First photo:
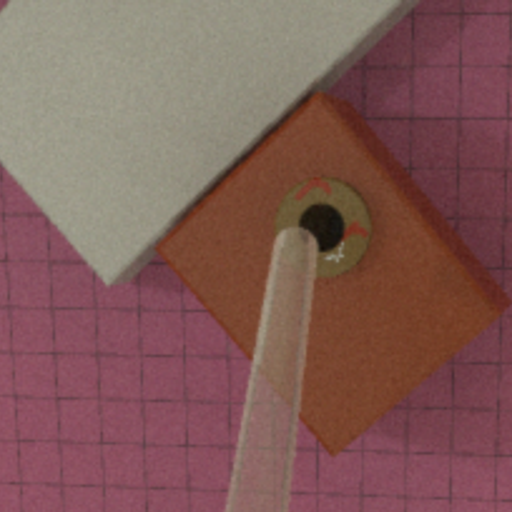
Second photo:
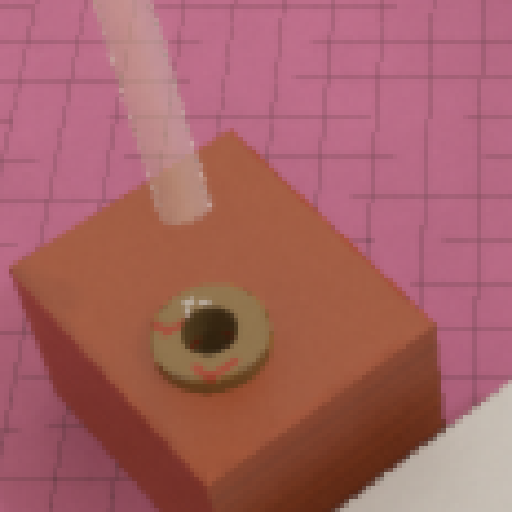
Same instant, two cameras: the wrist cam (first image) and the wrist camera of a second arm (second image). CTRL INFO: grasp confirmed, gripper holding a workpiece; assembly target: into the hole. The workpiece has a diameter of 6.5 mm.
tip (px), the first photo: [295, 248]
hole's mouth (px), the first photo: [321, 227]
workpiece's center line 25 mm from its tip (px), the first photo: [286, 309]
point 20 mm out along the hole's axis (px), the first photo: [298, 230]
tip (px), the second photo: [185, 209]
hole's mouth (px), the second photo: [209, 330]
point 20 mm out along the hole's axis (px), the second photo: [186, 237]
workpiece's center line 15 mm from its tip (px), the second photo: [153, 105]
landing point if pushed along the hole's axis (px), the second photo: [210, 314]
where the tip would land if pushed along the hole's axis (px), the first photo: [322, 243]

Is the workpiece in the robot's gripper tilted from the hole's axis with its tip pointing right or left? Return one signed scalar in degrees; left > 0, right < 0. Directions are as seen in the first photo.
+7.5

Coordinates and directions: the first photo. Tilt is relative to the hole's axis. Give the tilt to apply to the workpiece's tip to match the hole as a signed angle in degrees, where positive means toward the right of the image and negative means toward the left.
+7.5°

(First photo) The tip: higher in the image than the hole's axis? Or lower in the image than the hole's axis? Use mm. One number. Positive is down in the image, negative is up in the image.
+2.6

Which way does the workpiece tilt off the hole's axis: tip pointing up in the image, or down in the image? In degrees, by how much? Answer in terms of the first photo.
17.3° up

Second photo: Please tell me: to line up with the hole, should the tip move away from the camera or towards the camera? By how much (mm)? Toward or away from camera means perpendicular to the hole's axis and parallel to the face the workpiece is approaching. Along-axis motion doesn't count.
2.5 mm towards

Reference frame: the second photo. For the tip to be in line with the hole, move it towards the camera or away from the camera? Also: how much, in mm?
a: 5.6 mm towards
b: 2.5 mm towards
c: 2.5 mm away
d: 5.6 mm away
b
